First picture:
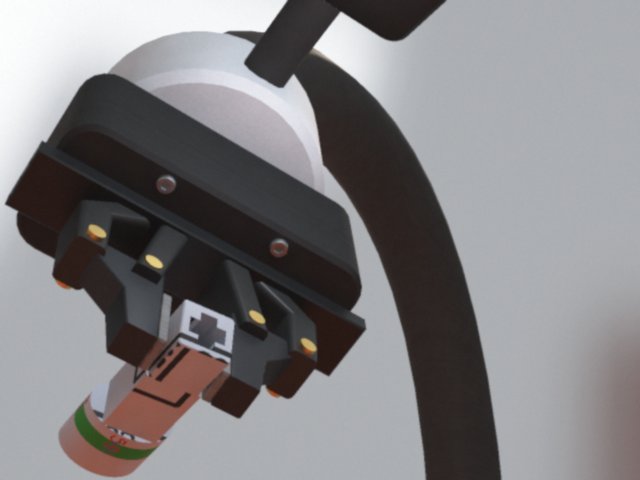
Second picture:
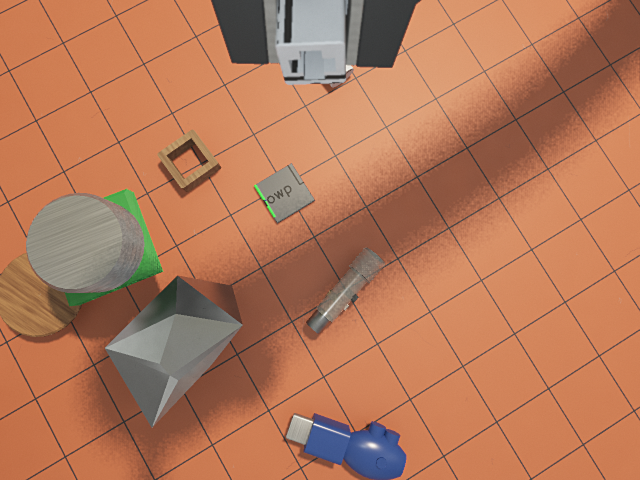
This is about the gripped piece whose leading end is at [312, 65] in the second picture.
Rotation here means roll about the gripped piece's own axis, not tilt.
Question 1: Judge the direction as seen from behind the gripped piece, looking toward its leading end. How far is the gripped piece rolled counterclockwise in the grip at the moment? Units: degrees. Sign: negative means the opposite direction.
-6
